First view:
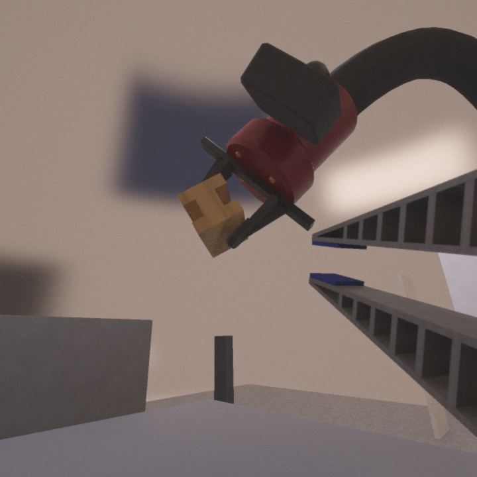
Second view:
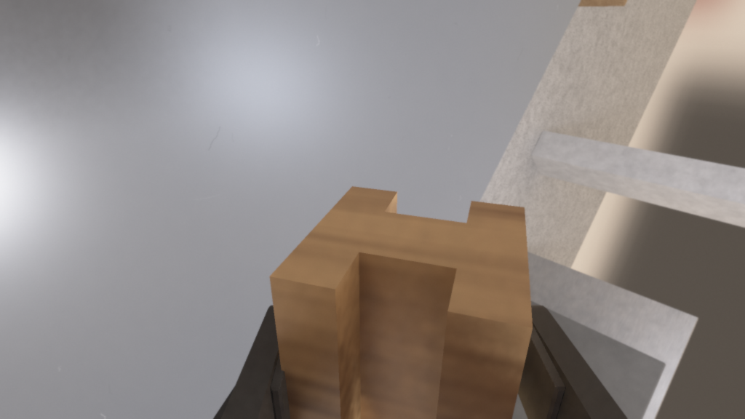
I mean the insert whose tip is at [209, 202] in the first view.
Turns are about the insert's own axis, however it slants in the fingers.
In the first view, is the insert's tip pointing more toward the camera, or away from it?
toward
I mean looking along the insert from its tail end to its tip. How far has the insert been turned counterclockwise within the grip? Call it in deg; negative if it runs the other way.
18
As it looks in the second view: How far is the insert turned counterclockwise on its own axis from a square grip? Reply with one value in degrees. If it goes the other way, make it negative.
-18
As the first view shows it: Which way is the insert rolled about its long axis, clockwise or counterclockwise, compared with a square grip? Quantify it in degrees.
clockwise, 18°
